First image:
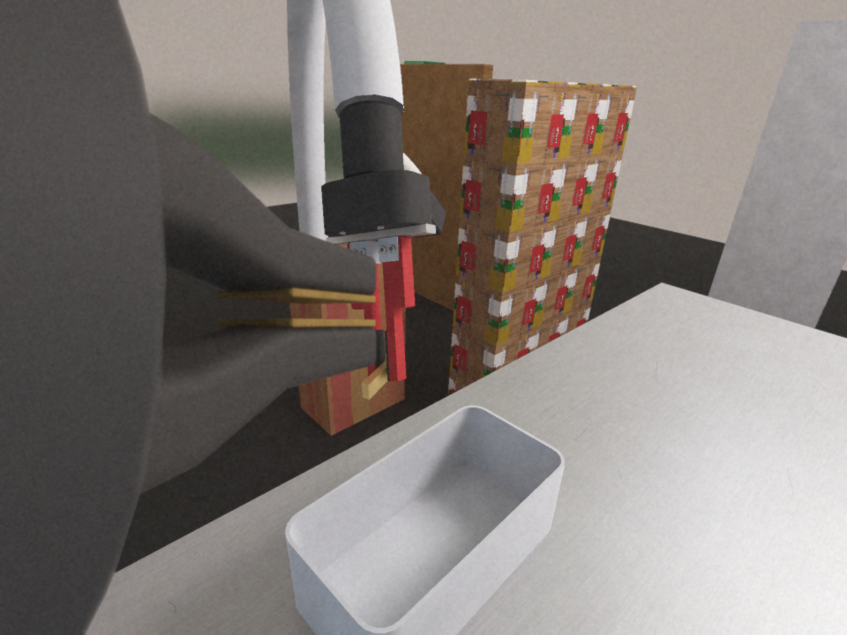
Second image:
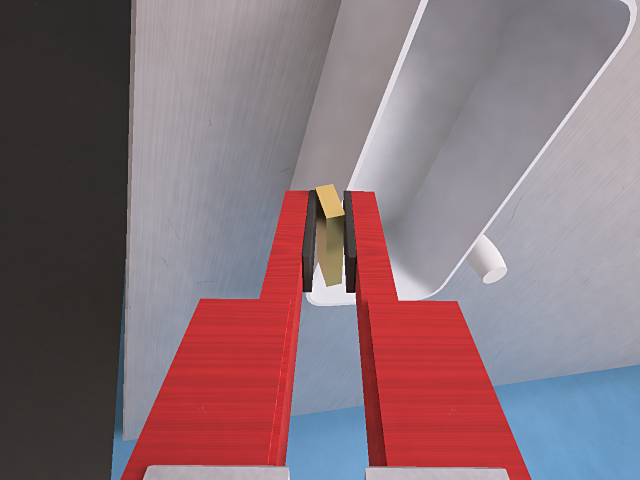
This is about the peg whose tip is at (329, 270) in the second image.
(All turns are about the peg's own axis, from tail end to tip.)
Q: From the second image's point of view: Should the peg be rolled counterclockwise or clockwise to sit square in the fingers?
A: Clockwise
